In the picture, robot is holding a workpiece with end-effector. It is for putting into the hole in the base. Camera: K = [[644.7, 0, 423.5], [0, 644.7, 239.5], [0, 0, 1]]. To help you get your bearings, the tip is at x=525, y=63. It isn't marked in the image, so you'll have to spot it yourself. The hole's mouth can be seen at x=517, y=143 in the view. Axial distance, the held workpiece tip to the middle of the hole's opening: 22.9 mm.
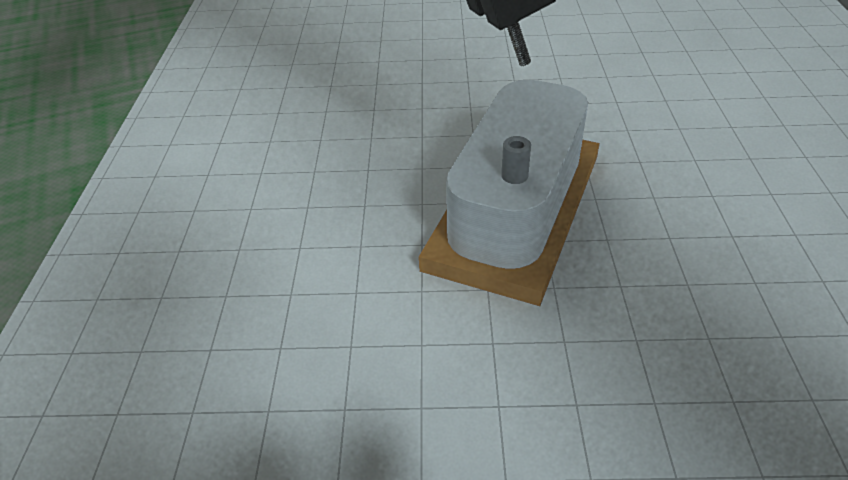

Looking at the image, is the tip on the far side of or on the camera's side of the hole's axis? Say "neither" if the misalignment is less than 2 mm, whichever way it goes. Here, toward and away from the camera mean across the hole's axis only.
neither

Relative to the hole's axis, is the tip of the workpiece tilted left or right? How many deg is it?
right, 21 degrees

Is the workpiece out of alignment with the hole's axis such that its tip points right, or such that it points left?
right

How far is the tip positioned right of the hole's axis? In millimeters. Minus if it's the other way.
0.4

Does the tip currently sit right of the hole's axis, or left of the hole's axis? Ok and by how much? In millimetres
right, 0.4 mm
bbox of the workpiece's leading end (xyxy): [519, 59, 531, 66]
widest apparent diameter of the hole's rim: 14 px
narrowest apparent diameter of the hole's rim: 8 px
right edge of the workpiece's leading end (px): x=531, y=61
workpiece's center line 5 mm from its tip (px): x=519, y=44
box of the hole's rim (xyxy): [510, 139, 524, 147]
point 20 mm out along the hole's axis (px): x=522, y=74
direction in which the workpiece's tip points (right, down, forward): [0.38, 0.72, 0.58]
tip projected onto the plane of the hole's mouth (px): x=519, y=142
